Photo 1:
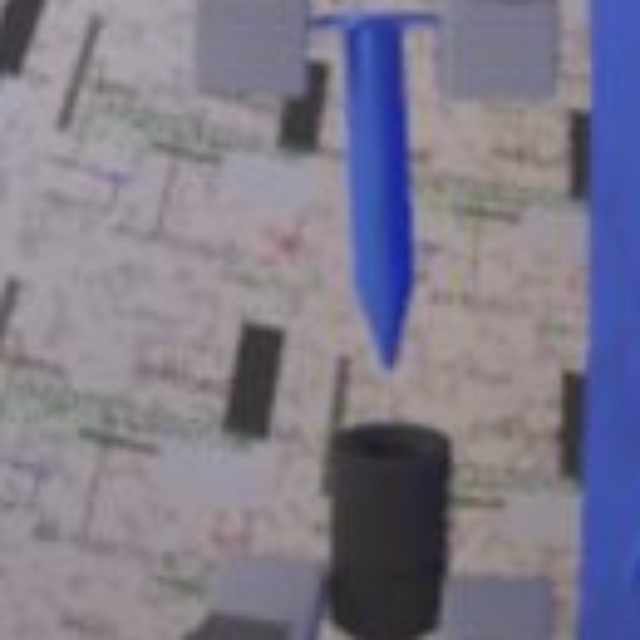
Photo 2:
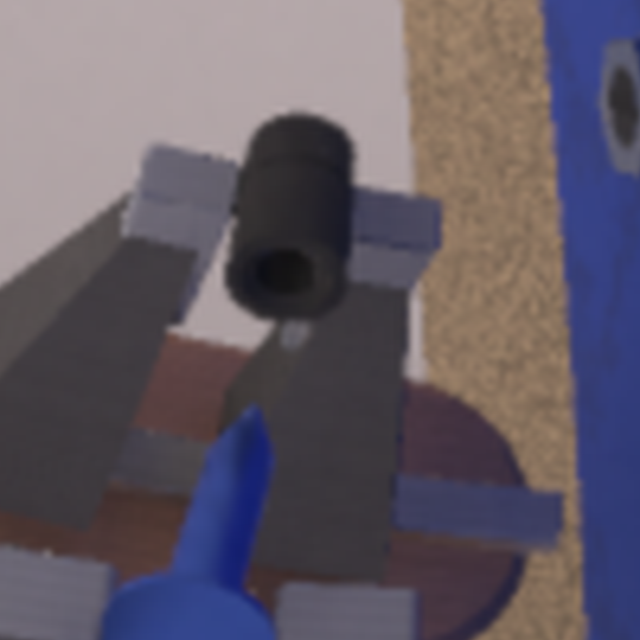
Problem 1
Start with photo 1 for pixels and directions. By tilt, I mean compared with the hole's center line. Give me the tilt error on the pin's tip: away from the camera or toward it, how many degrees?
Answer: Toward the camera, 9°

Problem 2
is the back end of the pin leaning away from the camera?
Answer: yes

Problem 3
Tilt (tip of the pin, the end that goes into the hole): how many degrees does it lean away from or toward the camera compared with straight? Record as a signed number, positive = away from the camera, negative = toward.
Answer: -9°

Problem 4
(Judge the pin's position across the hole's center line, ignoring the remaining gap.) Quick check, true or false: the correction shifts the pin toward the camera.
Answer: False

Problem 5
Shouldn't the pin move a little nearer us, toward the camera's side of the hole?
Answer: No

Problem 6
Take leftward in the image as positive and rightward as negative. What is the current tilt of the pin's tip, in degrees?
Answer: -4°
